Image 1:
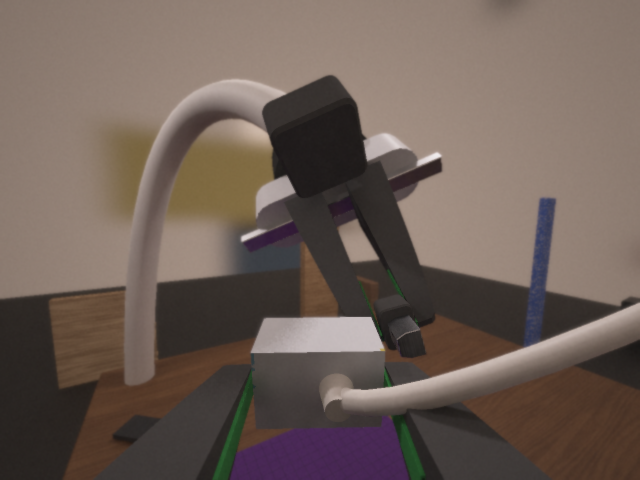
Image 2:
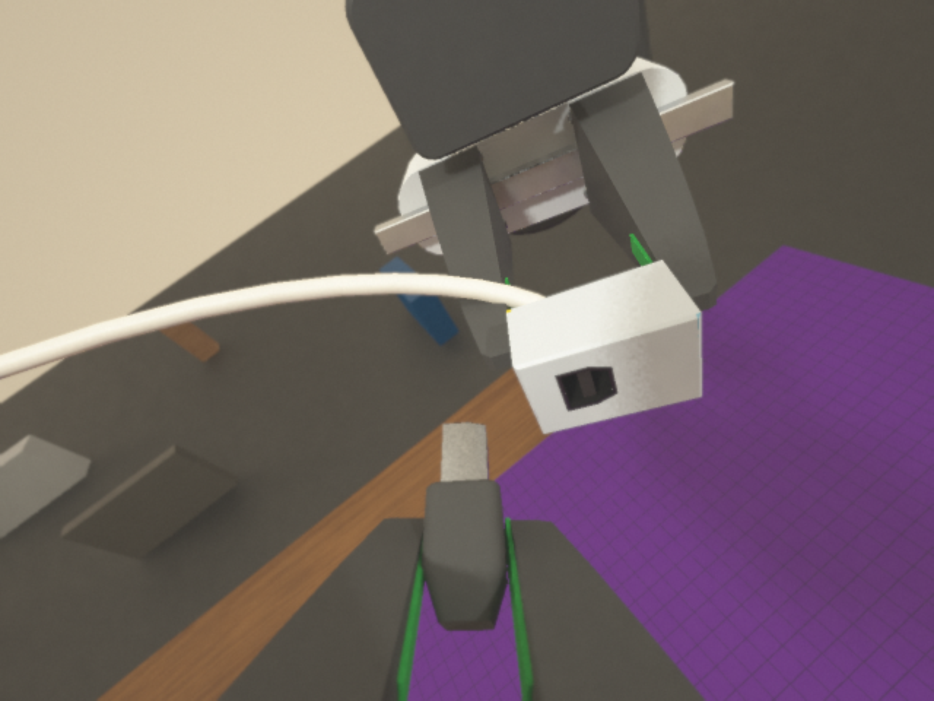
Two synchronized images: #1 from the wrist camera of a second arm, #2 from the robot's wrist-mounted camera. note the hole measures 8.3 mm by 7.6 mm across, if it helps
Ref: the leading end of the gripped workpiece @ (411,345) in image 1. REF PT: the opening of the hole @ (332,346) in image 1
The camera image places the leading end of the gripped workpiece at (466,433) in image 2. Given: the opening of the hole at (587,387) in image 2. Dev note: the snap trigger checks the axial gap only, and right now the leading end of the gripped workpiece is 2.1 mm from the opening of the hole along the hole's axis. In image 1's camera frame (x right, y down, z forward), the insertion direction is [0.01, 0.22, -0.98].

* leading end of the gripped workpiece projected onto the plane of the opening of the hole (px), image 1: (413,349)
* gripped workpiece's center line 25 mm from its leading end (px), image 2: (467,588)
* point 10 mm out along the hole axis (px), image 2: (602,435)

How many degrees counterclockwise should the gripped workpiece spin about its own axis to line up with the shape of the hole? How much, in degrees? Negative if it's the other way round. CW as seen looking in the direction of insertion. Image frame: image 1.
16

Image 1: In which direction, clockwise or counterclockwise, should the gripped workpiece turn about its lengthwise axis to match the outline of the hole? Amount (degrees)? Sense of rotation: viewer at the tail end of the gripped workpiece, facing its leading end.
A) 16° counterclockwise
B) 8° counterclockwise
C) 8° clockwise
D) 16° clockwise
A

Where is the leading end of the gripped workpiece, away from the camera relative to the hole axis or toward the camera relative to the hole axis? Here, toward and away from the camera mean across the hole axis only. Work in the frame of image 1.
away

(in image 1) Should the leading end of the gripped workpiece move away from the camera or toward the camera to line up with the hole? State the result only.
toward
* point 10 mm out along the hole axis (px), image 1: (330,328)

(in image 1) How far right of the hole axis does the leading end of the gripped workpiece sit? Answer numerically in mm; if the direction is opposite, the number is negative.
21.1

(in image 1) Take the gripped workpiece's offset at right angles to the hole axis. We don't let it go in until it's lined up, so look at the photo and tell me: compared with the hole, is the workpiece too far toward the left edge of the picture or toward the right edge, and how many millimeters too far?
Toward the right edge, 21.1 mm
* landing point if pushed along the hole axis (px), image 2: (466,424)

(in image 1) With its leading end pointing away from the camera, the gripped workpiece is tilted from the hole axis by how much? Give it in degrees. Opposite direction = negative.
-6

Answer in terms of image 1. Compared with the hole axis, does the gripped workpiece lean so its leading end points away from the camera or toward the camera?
toward

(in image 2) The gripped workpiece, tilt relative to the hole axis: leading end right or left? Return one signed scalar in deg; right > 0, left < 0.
1
